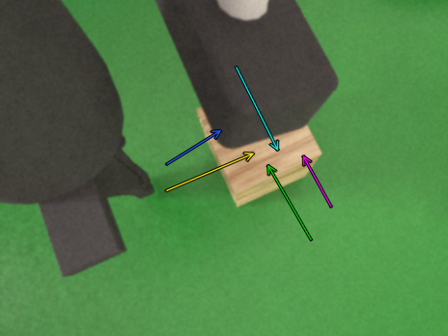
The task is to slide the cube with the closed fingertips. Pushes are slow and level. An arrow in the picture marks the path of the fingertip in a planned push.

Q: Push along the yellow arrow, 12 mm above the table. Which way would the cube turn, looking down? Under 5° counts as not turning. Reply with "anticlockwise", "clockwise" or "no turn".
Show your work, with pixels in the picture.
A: The push goes from [166, 190] to [252, 153].
In the picture, it goes mostly right.
The center of mass is at [256, 146]. Projected to the push's height, it's at [256, 152].
The push's line passes through the center of mass.
Pushing right, through the center of mass, slides it with almost no turn.
Answer: no turn
